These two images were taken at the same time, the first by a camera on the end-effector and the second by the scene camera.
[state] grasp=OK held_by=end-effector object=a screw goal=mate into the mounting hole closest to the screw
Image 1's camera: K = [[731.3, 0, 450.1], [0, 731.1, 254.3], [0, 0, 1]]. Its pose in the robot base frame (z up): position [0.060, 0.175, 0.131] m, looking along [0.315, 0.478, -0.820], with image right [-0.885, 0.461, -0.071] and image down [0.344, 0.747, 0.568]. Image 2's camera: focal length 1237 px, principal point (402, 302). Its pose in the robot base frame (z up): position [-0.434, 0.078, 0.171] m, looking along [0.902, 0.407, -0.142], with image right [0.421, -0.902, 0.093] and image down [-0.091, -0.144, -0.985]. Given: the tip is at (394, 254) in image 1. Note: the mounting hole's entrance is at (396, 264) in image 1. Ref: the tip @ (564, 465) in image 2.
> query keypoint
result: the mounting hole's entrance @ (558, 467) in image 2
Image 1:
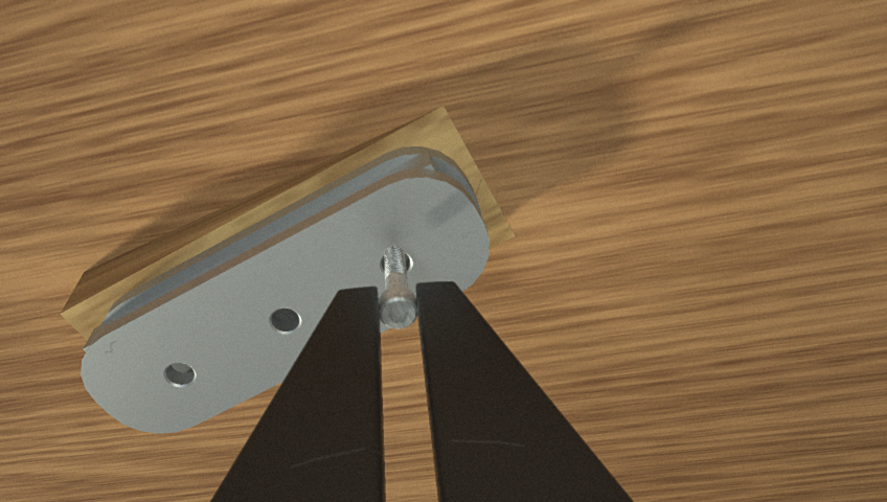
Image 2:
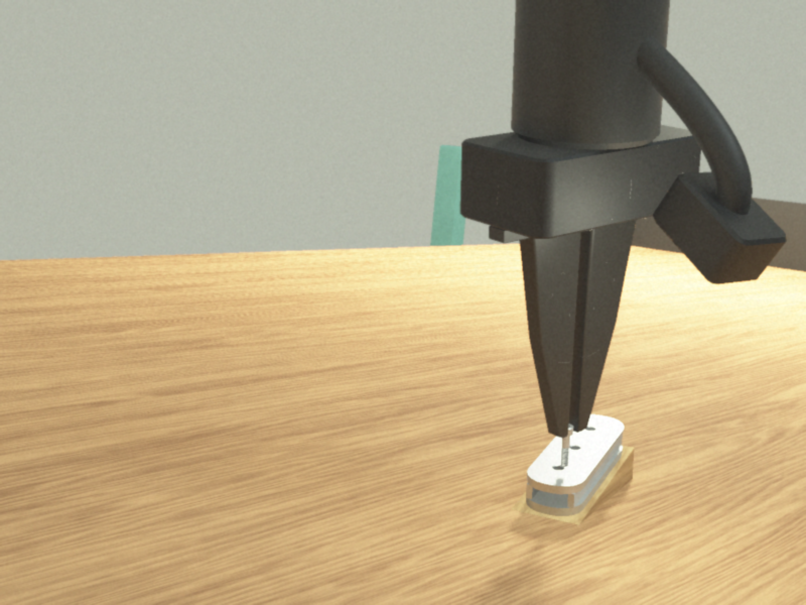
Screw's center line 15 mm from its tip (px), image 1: (397, 298)
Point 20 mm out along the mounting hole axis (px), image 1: (400, 324)
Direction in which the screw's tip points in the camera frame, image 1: [-0.10, -0.49, 0.87]
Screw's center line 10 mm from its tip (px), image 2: (565, 445)
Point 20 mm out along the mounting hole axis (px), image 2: (560, 428)
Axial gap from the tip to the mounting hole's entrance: 2.6 mm
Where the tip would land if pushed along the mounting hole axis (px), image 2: (564, 470)
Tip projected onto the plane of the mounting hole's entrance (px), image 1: (393, 247)
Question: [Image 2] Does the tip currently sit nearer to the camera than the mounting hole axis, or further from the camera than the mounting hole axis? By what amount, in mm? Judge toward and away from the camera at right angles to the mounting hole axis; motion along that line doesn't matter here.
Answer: Nearer, 2.4 mm
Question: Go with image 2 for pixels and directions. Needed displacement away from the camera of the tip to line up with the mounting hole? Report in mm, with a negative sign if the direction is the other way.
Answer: +2.4
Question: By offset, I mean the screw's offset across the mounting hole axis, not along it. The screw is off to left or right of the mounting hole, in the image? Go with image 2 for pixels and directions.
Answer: Right
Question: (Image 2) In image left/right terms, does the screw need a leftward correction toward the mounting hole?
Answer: Yes
